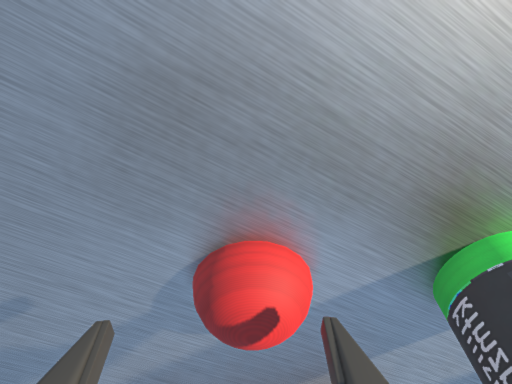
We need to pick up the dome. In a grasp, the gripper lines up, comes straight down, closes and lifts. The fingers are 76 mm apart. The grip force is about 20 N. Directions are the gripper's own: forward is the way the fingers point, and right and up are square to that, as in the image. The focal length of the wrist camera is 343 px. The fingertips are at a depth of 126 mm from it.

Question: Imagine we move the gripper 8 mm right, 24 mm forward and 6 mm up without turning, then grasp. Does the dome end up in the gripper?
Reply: No.
